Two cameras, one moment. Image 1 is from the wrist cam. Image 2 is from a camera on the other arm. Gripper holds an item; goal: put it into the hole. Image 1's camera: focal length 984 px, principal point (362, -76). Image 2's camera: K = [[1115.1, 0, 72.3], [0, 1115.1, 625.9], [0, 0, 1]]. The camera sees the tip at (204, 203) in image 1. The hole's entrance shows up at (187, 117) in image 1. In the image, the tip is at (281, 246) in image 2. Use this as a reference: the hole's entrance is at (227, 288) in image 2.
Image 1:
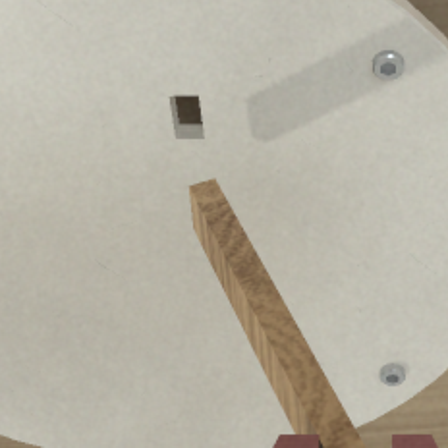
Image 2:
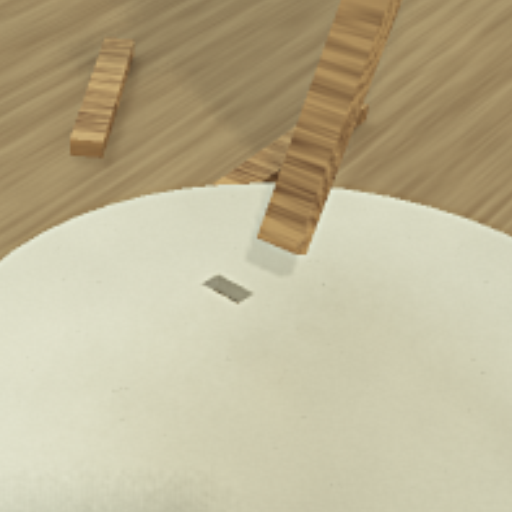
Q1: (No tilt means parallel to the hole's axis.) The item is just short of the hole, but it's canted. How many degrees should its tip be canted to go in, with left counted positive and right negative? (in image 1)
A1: -25°
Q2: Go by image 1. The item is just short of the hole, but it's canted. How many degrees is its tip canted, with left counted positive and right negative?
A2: +25°
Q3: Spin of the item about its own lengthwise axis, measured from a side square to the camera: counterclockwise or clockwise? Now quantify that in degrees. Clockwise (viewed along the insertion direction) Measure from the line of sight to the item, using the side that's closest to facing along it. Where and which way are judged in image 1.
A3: Clockwise, 16°
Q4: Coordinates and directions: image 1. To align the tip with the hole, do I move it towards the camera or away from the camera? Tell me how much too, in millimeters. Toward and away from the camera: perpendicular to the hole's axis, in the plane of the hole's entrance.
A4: Towards, 6 mm
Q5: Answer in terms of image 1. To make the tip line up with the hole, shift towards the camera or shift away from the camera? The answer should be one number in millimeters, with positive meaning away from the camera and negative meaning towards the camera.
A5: -6
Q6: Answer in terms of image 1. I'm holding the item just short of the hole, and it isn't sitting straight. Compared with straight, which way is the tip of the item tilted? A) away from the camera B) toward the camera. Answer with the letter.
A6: A
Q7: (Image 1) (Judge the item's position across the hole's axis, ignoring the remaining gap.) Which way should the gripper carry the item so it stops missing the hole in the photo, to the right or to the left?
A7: It should carry it to the left.
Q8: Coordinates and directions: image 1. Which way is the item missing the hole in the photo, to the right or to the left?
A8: It's missing it to the right.
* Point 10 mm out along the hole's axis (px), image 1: (176, 166)
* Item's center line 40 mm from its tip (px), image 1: (323, 429)
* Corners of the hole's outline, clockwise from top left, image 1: (169, 96), (198, 95), (204, 138), (175, 139)
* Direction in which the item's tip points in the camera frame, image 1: [-0.45, -0.38, 0.81]
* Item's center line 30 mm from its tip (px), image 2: (354, 47)
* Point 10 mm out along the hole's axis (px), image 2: (234, 235)
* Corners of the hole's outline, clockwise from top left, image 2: (201, 283), (217, 274), (254, 293), (238, 303)
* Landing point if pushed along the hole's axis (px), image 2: (272, 298)
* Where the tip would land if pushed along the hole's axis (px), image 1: (213, 154)
